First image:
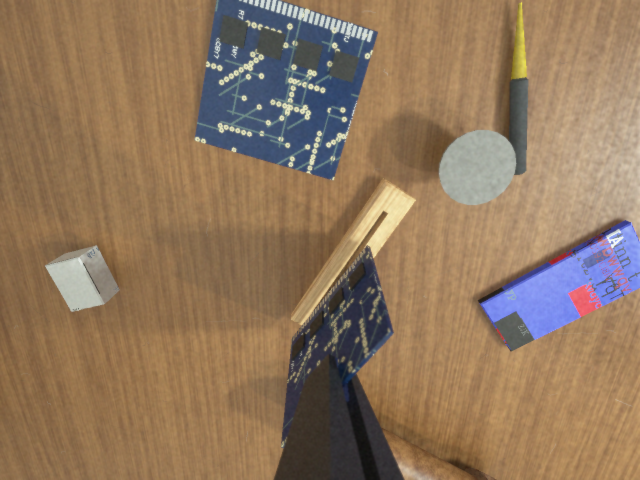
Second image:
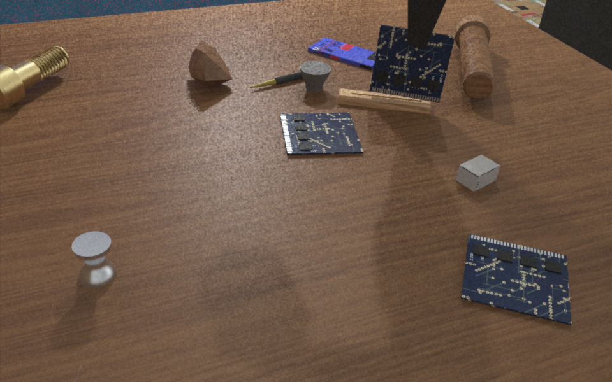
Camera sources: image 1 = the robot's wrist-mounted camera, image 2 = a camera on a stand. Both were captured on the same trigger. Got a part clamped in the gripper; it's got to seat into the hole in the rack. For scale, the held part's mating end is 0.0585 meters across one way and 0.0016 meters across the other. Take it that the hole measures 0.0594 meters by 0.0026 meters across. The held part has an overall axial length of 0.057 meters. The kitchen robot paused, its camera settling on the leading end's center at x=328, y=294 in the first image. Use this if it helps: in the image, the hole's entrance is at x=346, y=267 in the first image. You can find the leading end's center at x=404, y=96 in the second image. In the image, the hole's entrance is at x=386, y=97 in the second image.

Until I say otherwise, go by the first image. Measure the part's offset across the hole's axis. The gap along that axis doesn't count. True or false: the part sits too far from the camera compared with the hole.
True

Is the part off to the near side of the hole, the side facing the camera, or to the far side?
far

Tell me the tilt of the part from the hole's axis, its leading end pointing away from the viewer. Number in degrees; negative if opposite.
-3.5

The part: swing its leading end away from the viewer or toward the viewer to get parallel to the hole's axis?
Away

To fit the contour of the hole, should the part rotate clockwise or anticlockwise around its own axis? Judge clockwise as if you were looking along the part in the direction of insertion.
Anticlockwise

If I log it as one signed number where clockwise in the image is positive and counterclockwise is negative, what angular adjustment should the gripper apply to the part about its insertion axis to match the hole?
-3.1°

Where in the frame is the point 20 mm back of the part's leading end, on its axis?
x=329, y=322

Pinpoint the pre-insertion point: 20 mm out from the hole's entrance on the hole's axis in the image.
x=348, y=289

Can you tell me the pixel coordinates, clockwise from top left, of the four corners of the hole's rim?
x=383, y=210, x=388, y=213, x=314, y=317, x=310, y=315

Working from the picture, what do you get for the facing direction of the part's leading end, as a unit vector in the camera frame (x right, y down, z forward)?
[0.00, -0.42, 0.91]

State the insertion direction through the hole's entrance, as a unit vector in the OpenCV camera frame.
[0.03, -0.36, 0.93]

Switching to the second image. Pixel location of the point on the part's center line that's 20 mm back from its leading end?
x=408, y=74

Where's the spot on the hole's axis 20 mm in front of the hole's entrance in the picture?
x=389, y=75

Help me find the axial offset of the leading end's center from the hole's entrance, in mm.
2.7

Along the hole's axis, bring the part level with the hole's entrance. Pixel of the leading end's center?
x=403, y=99

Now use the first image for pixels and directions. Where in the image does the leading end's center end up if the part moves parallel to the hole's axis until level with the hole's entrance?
x=328, y=291

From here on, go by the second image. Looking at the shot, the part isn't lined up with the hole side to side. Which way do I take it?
Left

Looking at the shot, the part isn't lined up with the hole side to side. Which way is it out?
Right

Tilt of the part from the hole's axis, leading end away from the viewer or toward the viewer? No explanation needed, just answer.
Toward

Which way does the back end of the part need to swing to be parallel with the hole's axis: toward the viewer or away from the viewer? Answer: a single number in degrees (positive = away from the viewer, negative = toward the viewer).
-3.3
